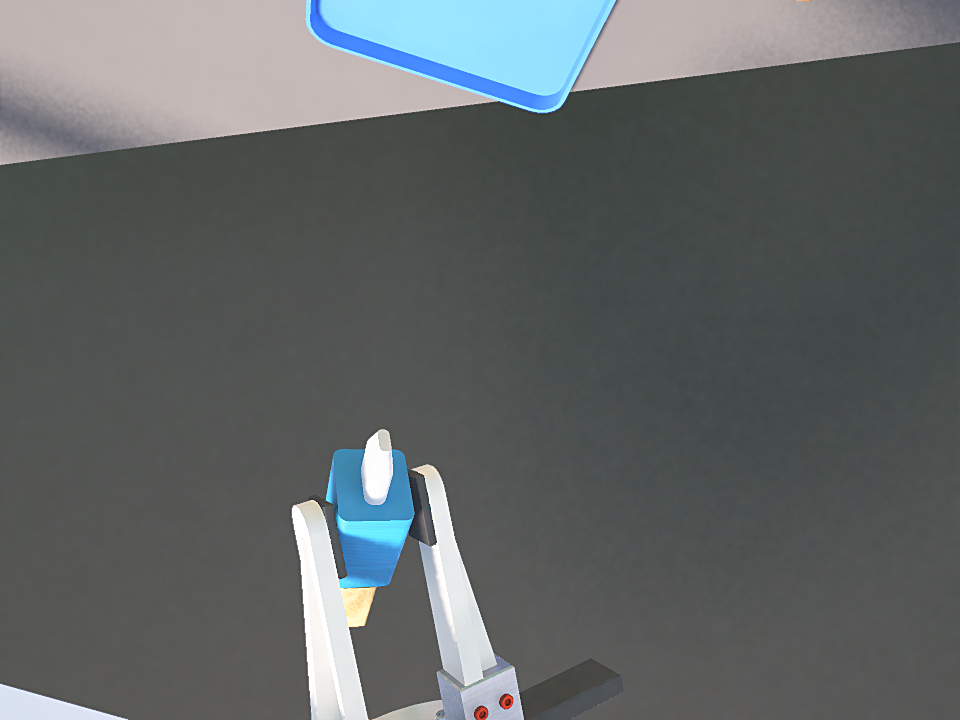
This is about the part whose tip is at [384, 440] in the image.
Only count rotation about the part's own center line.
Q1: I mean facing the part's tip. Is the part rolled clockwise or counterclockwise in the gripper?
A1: Clockwise
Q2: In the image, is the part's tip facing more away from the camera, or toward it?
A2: Toward
